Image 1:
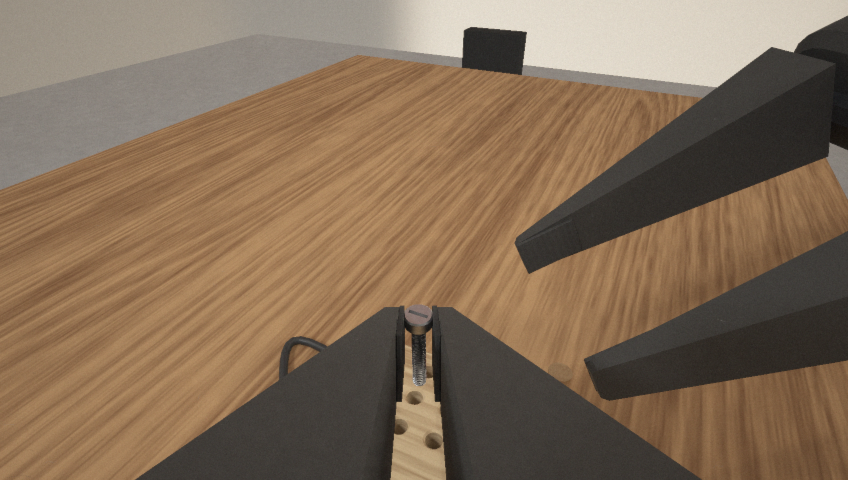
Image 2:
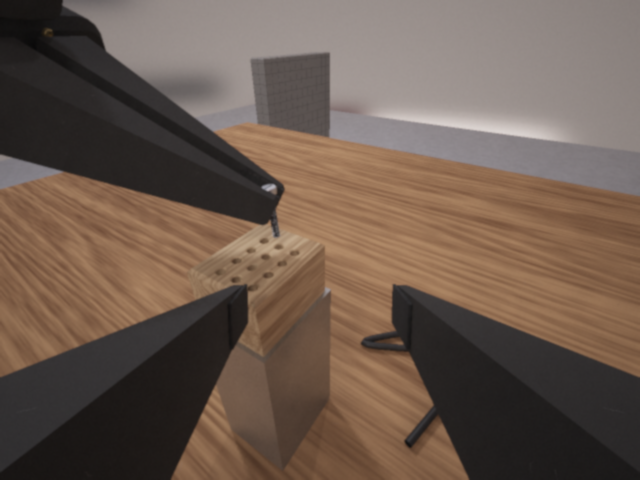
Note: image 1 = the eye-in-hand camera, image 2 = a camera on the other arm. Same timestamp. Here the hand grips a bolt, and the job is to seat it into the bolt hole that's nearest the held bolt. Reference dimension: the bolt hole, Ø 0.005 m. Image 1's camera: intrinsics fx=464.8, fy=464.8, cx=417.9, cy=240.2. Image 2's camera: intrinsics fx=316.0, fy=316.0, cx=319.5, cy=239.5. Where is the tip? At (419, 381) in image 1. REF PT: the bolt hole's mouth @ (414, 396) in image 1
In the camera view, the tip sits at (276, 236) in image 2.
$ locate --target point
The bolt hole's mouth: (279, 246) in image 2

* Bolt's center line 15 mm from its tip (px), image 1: (418, 347)
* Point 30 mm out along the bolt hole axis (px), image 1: (414, 323)
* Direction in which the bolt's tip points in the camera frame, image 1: [0.01, 0.79, 0.61]
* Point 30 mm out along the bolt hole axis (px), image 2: (274, 196)
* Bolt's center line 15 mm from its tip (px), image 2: (272, 211)
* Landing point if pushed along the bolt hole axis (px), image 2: (277, 247)
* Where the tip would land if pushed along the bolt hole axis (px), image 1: (419, 397)
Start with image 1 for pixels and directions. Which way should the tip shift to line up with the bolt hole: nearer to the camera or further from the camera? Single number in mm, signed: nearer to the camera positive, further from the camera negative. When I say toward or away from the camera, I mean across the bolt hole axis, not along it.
-0.4
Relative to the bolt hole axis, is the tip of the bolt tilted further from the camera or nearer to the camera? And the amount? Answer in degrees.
3.6° further
